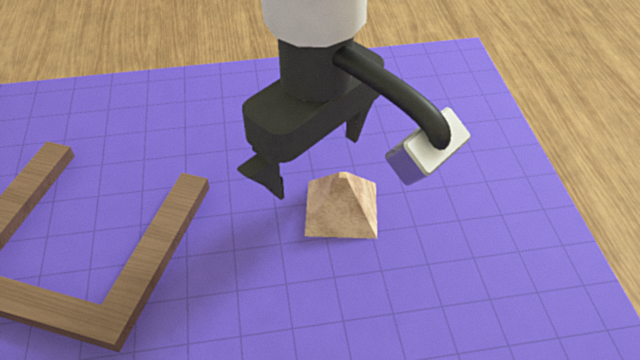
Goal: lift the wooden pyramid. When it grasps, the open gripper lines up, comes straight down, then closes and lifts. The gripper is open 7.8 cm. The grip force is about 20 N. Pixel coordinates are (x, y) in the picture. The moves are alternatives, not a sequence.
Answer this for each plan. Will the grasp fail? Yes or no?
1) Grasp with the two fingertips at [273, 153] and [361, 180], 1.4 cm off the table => Yes
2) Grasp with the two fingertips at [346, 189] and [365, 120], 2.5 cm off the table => Yes
